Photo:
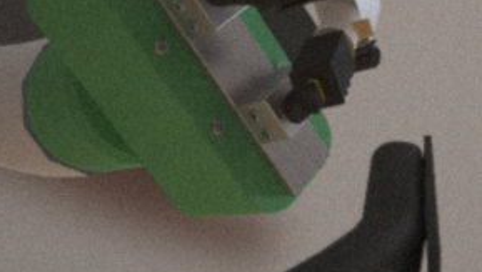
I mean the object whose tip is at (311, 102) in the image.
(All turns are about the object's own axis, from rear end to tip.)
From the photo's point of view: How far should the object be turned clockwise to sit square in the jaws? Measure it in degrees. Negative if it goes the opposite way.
-13
